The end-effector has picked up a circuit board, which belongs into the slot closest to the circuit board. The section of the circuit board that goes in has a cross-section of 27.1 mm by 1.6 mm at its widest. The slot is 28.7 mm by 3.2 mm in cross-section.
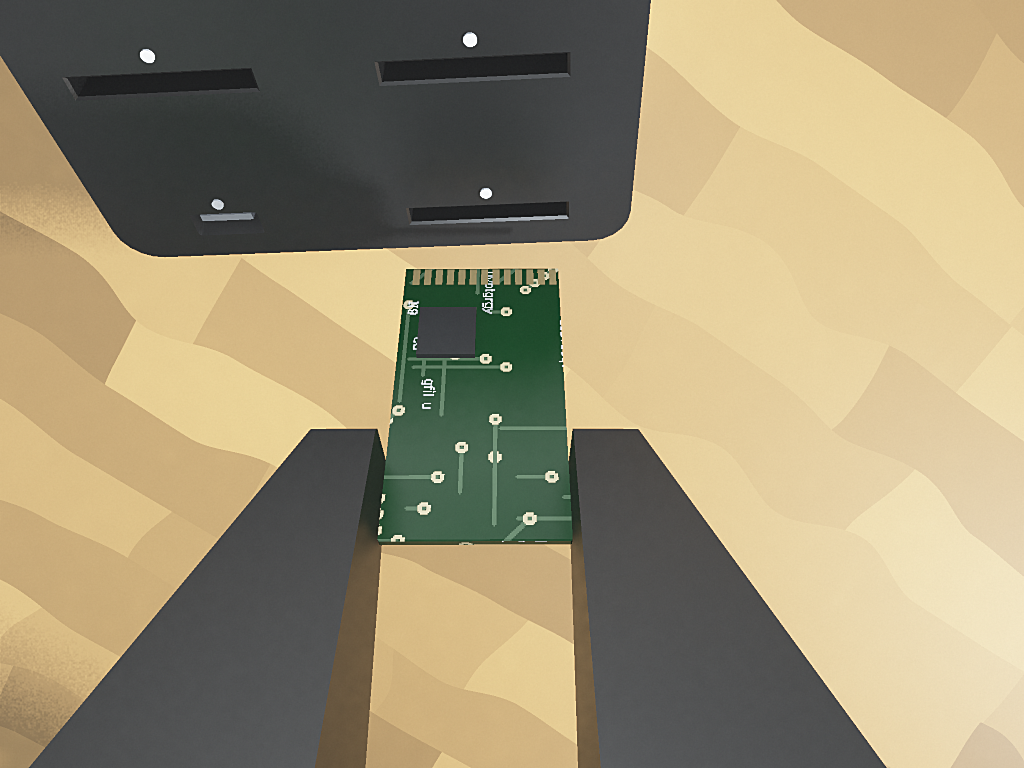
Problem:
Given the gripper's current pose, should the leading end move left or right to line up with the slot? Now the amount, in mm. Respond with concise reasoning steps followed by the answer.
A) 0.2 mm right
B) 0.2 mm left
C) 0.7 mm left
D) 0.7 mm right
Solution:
Leading end at [482, 271], slot at [488, 213]
Gap along the axis ≈ 10.5 mm
Pushed straight in, it lands at [483, 230]
Its miss has a component of 3.9 px left
Scale that way ≈ 5.42 px/mm
Offset = 3.9 / 5.42 = 0.7 mm
=> D
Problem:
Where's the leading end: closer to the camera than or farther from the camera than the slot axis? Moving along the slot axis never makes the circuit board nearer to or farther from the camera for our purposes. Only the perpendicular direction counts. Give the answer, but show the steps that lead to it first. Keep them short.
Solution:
Leading end at [482, 271], slot at [488, 213]
Gap along the axis ≈ 10.5 mm
Pushed straight in, it lands at [483, 230]
Its miss has a component of 17.3 px farther from the camera
Scale that way ≈ 4.11 px/mm
Offset = 17.3 / 4.11 = 4.2 mm
=> farther
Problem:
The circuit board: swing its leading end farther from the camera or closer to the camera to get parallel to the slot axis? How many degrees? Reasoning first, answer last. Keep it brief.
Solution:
If it were straight, the circuit board would be seen about 46° from end-on
It's seen about 46° from end-on
Its rear end leans 46 - 46 = 0°
=> 0°
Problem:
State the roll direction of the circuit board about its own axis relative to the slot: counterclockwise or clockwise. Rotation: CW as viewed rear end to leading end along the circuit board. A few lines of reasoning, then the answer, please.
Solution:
Across its leading end, its midline runs from [406, 271] to [557, 270]
Matched to the slot, that would run from [407, 274] to [558, 268]
So it's rolled about 3° clockwise
=> clockwise
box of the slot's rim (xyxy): [408, 203, 566, 223]
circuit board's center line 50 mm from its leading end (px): [475, 530]
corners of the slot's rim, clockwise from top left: [408, 209], [566, 203], [566, 216], [411, 223]
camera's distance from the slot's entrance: 14.2 cm
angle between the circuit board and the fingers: 1°
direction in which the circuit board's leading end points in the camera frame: [0.00, -0.82, 0.58]
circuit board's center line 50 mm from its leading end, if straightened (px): [474, 528]
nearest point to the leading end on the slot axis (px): [486, 254]
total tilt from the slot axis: 1°
